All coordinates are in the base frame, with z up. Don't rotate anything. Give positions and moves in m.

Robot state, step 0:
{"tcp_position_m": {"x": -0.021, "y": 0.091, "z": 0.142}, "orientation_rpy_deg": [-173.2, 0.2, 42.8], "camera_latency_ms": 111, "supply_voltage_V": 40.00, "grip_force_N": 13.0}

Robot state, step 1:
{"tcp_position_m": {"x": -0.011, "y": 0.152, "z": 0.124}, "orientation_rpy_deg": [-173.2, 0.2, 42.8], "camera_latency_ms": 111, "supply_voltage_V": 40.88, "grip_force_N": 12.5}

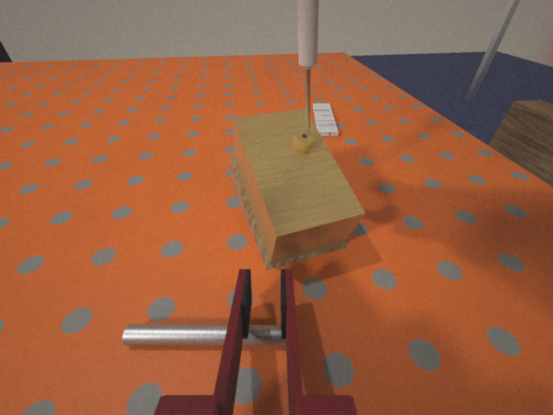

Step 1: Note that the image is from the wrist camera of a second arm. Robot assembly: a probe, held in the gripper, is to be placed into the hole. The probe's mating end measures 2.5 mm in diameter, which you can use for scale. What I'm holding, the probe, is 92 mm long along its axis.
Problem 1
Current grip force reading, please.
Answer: 12.5 N
